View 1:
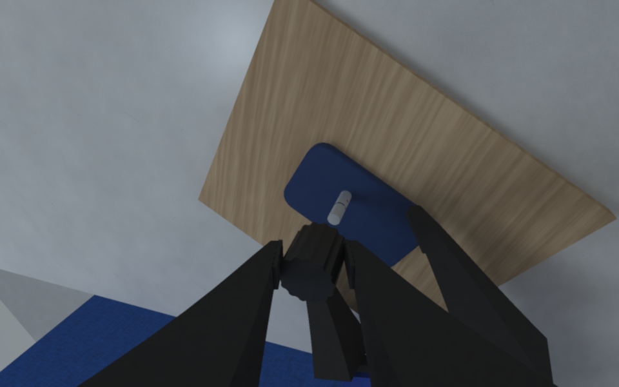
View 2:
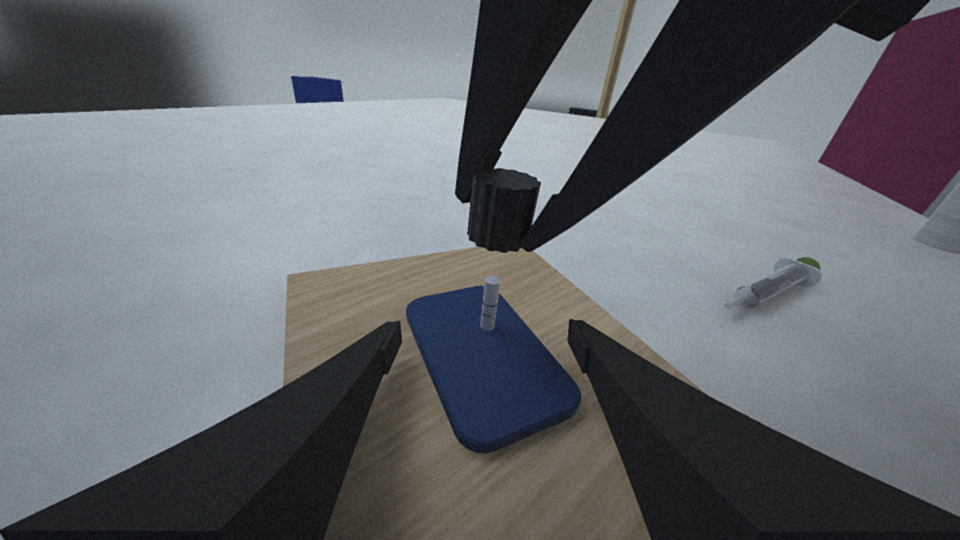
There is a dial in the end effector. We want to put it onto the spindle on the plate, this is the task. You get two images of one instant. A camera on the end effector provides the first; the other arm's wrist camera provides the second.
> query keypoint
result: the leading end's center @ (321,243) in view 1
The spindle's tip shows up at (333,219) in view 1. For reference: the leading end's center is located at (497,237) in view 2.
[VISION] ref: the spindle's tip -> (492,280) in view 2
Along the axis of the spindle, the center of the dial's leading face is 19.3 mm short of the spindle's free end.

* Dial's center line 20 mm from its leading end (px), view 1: (307,276)
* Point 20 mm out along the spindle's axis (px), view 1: (320,244)
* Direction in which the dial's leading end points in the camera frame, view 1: [0.30, -0.49, 0.82]
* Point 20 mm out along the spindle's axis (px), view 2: (497,235)
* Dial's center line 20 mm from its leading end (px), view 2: (505,185)
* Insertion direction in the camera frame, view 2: [-0.08, 0.85, 0.52]
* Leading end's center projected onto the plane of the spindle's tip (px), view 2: (492,280)
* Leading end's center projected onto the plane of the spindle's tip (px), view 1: (333,219)
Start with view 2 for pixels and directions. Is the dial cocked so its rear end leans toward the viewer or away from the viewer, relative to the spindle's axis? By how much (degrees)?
Toward, 1.4 degrees
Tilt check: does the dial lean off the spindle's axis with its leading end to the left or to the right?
Left
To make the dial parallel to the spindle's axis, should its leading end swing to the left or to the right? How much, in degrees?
Right, 2.1 degrees
